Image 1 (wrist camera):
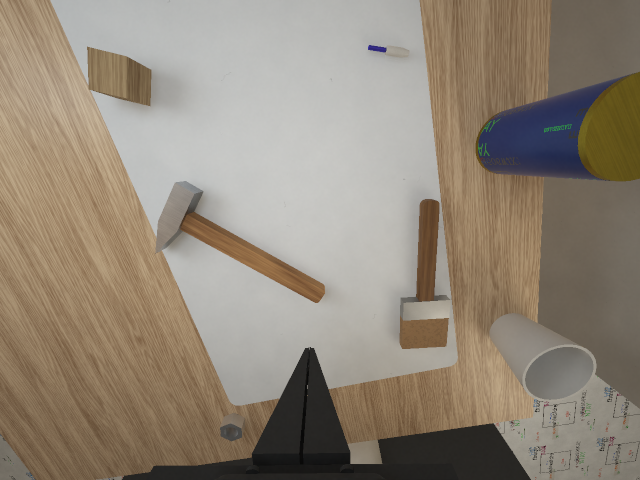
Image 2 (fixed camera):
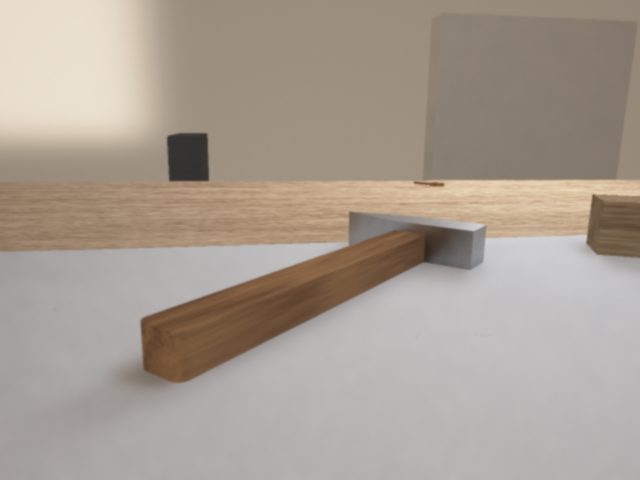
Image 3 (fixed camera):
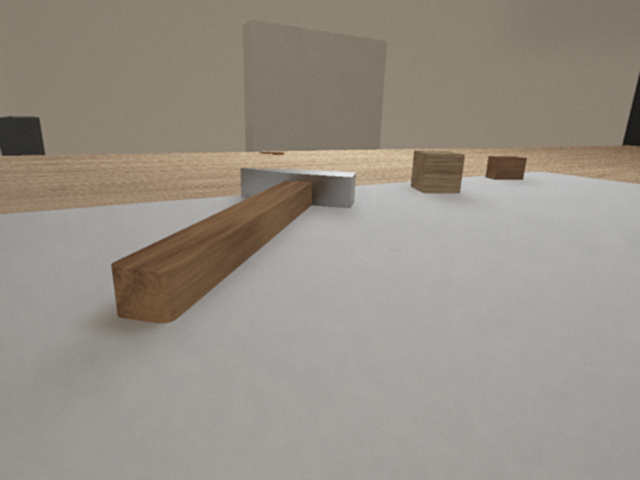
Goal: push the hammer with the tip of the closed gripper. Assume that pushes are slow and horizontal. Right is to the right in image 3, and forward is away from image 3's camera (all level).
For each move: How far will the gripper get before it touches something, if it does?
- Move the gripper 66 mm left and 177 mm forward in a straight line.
All the way
